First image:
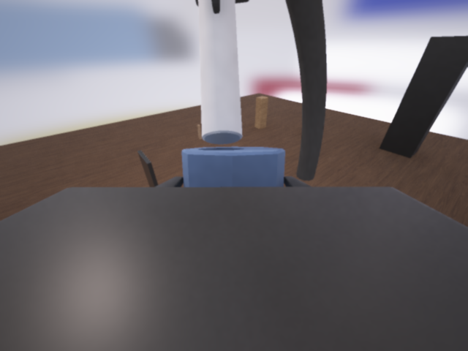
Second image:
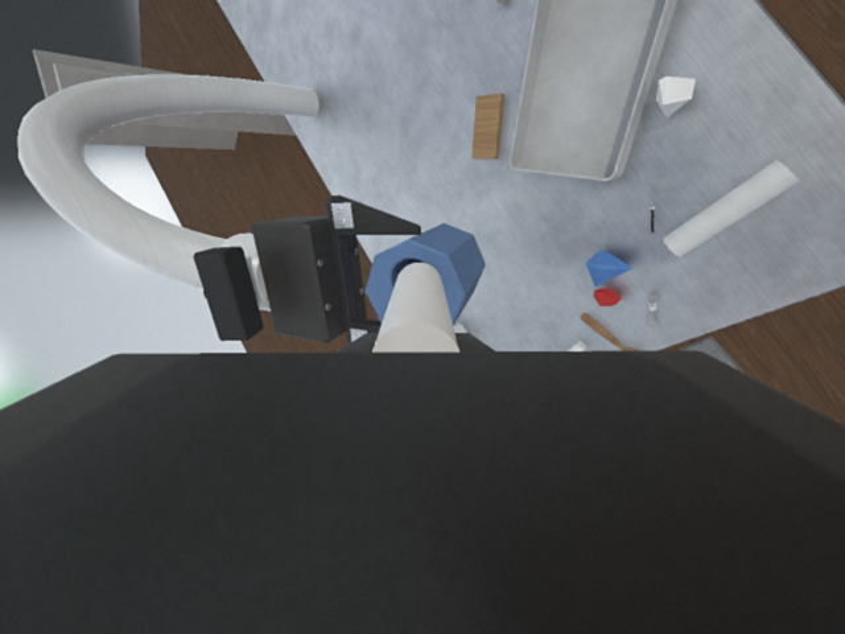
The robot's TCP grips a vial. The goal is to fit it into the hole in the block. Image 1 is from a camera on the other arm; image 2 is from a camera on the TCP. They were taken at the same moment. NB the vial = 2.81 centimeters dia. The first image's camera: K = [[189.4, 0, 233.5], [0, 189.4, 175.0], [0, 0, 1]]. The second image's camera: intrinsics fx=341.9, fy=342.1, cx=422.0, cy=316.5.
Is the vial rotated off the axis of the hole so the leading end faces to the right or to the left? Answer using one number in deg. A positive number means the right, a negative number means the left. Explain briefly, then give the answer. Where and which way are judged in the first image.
Leading end at (222, 139)
50 mm back along its center line: (219, 73)
If it were straight, that would be at (221, 60)
The difference has a component of 1.6 px to the left
At about 1.45 px/mm, that's 1.6 / 1.45 = 1.1 mm
Its back end leans asin(1.1 / 50) = 1° that way, so its leading end points to the right
Answer: 1

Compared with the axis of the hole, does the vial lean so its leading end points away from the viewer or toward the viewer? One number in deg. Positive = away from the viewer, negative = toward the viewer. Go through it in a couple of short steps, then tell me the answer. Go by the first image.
If it were straight, the vial would be seen about 90° from end-on
It's seen about 108° from end-on
Its back end leans 108 - 90 = 18° away from the viewer, so its leading end points toward the viewer
Answer: -18

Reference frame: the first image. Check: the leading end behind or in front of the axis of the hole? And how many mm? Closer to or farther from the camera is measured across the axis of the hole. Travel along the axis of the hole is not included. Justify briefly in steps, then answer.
The first image: leading end at (222, 139), hole at (221, 148)
The second image: leading end at (419, 285), hole at (411, 281)
Let g be the gap along the axis, d the offset away from the first image's camera, and s the offset to the right in the first image
s ≈ 0.8 mm
In the first image it looks 6.9 mm out along the axis: 1.0 g + 0.05 d = 6.9
In the second image it looks -2.3 mm out along the axis: 0.43 g - 0.76 d + 0.48 s = -2.3
Solving: g = 6.5 mm, d = 7.2 mm
Answer: 7.2 mm behind

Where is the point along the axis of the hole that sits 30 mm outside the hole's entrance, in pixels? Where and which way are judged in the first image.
(220, 101)

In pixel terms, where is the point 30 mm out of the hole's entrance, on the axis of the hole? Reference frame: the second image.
(393, 295)

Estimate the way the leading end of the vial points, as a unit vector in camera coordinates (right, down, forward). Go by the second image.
[0.00, -0.31, 0.95]

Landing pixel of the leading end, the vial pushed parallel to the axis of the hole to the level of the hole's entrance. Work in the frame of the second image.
(422, 282)

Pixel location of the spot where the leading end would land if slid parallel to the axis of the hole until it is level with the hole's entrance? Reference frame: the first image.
(222, 148)

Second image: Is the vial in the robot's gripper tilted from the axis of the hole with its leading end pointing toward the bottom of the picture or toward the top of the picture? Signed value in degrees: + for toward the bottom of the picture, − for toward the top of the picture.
4

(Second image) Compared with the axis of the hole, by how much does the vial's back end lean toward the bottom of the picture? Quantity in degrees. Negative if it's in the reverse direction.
-4
